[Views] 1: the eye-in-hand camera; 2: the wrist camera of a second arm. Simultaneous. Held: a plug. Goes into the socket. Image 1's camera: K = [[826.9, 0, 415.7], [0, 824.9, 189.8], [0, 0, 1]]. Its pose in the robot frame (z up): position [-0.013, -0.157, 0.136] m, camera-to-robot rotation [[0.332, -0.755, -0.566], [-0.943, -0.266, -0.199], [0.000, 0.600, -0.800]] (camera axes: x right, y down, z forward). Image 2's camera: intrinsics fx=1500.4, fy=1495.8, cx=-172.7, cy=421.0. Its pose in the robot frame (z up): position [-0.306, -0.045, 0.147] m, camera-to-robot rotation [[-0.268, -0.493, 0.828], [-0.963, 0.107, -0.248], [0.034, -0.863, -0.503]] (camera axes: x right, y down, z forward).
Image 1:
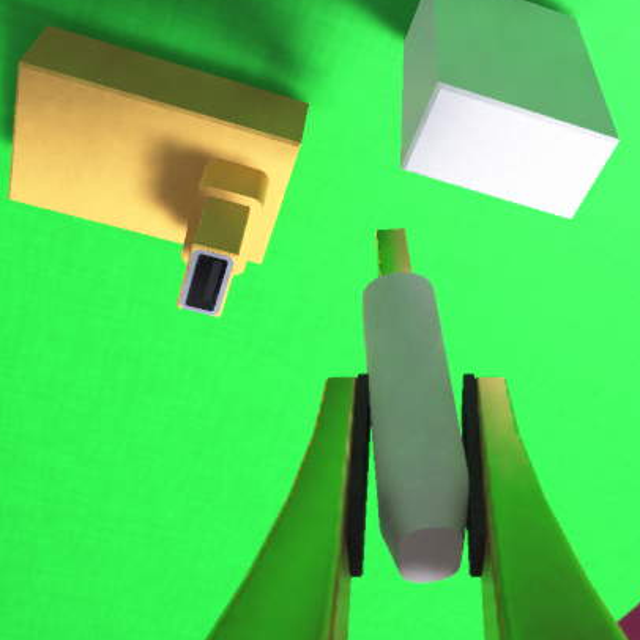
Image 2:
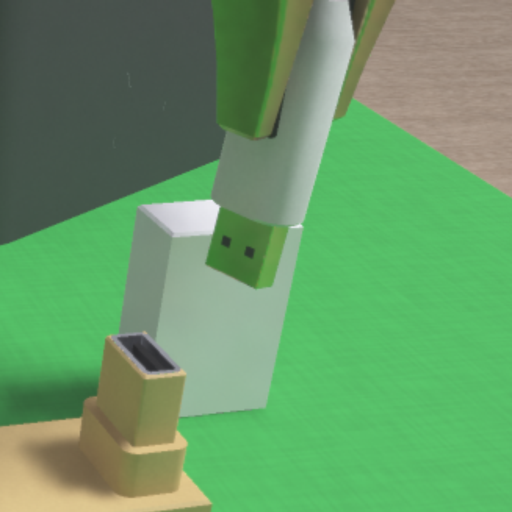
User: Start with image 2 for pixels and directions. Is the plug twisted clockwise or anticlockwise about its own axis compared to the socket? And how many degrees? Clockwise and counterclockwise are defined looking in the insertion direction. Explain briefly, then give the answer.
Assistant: Across its tip, its midline runs from [212, 263] to [264, 288]
Matched to the socket, that would run from [221, 263] to [255, 289]
So it's rolled about 20° anticlockwise
Answer: Anticlockwise, 20°

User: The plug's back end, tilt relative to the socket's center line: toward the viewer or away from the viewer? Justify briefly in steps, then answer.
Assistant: If it were straight, the plug would be seen about 67° from end-on
It's seen about 72° from end-on
Its back end leans 72 - 67 = 5° away from the viewer, so its tip points toward the viewer
Answer: Away

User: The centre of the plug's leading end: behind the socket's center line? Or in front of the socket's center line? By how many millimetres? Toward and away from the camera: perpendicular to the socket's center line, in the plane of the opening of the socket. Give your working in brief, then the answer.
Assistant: Image 2: tip at [238, 275], socket at [145, 353]
Image 1: tip at [391, 257], socket at [206, 283]
Let g be the gap along the axis, d the offset away from image 2's camera, and s the offset to the right in image 2
s ≈ 12.8 mm
In image 2 it looks 15.7 mm out along the axis: 0.89 g + 0.45 d - 0.01 s = 15.7
In image 1 it looks -10.8 mm out along the axis: 0.71 g - 0.61 d + 0.36 s = -10.8
Solving: g = 3.2 mm, d = 28.9 mm
Answer: Behind, 28.9 mm

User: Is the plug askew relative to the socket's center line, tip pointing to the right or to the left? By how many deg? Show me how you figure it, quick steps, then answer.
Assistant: Tip at [238, 275]
30 mm back along its center line: [283, 108]
If it were straight, that would be at [269, 110]
The difference has a component of 13.6 px to the right
At about 6.25 px/mm, that's 13.6 / 6.25 = 2.2 mm
Its back end leans asin(2.2 / 30) = 4° that way, so its tip points to the left
Answer: Left, 4°
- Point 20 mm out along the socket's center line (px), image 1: [178, 377]
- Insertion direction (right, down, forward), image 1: [0.00, -0.60, 0.80]
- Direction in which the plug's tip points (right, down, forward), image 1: [-0.11, -0.60, 0.79]
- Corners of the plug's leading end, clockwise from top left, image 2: [203, 265], [220, 262], [273, 287], [256, 290]
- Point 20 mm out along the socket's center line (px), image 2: [163, 239]
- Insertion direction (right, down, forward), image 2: [-0.03, 0.86, 0.50]
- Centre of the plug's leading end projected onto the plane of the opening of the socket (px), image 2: [235, 292]
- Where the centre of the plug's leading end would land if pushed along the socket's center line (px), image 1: [391, 244]

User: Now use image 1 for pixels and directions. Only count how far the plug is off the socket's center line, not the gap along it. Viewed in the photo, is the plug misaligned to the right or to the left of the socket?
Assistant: Right
